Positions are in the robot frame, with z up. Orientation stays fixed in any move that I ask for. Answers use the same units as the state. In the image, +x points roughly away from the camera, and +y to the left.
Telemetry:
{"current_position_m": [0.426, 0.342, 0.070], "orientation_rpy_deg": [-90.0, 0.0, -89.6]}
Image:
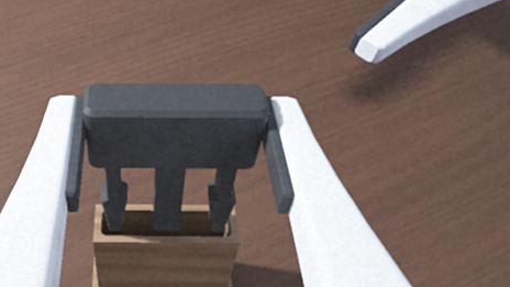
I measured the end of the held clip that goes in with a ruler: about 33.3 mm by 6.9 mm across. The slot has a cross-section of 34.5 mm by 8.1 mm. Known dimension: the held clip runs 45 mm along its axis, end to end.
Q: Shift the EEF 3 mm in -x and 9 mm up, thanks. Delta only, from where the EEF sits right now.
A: [-0.003, 0.000, 0.009]
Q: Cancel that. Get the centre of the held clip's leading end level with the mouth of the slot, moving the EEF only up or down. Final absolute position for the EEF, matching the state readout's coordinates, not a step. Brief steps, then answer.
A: Now at [0.426, 0.342, 0.070]
Move by [0.000, 0.000, -0.002]
x: 0.426 + 0.000 = 0.426
y: 0.342 + 0.000 = 0.342
z: 0.070 - 0.002 = 0.068
=> [0.426, 0.342, 0.068]
